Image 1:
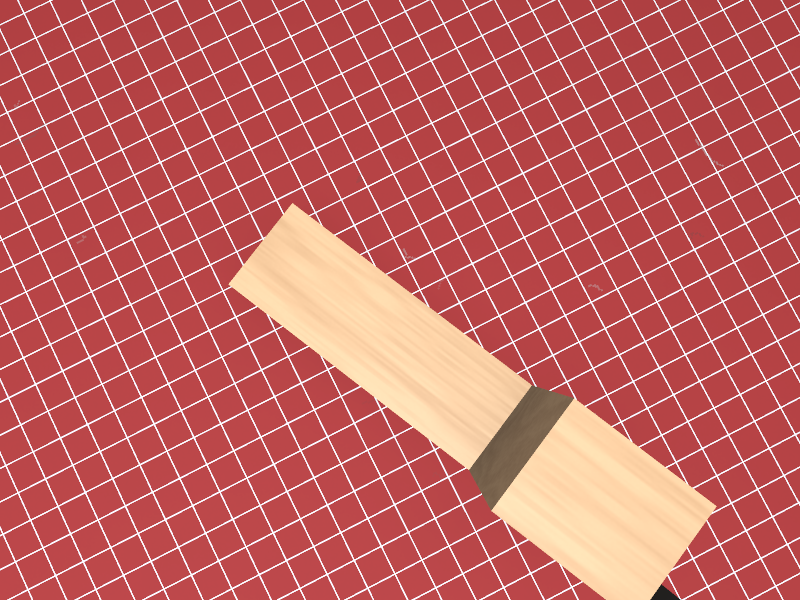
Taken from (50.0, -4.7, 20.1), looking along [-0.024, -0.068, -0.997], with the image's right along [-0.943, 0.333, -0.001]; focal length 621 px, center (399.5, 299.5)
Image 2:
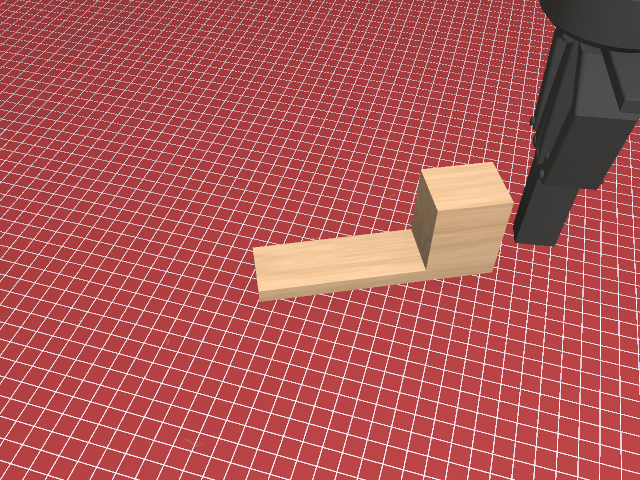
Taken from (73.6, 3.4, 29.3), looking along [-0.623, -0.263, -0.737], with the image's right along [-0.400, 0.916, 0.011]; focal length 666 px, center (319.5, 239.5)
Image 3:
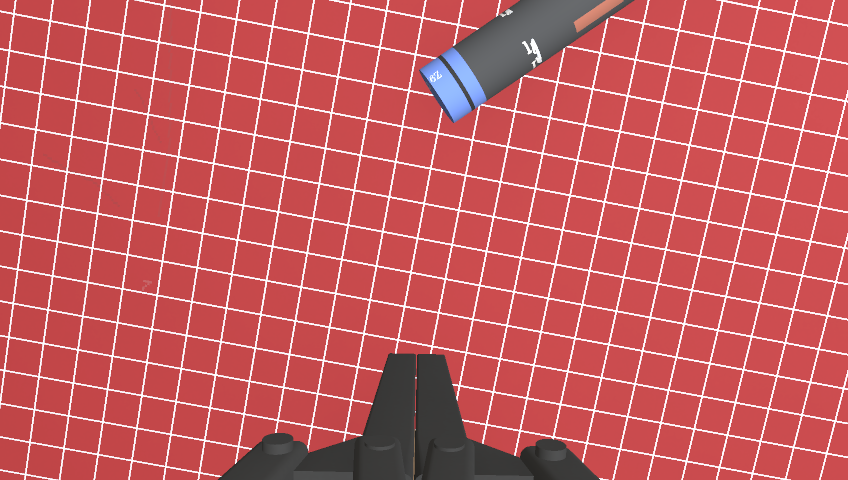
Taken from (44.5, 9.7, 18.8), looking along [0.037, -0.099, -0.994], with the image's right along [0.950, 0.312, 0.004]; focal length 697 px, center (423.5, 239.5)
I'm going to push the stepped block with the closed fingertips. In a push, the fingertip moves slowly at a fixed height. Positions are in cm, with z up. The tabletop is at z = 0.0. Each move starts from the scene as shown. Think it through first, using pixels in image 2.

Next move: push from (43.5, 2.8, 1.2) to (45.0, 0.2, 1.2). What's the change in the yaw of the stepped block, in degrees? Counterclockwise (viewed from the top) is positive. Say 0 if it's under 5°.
Center of mass: (424, 234)
Path: (507, 217) to (458, 220)
Looking along the push, its line passes 1.8 cm right of the center of mass.
Pushing on the right turns it counterclockwise.
Answer: 9

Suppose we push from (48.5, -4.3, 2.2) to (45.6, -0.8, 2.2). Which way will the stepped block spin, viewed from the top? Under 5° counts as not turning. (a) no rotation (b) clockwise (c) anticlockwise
Center of mass: (424, 234)
Path: (366, 224) to (440, 209)
Looking along the push, its line passes 1.5 cm left of the center of mass.
Pushing on the left turns it clockwise.
Answer: b

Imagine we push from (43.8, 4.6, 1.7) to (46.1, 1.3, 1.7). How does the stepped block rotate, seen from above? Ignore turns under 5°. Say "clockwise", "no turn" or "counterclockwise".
Center of mass: (424, 234)
Path: (539, 222) to (474, 231)
The line of the push goes through the center of mass.
That leaves almost no lever to turn it.
Answer: no turn

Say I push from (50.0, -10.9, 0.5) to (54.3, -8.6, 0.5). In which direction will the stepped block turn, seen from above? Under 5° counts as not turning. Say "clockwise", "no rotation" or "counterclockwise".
Center of mass: (424, 234)
Path: (253, 229) to (254, 293)
Looking along the push, its line passes 9.6 cm right of the center of mass.
Pushing on the right turns it counterclockwise.
Answer: counterclockwise
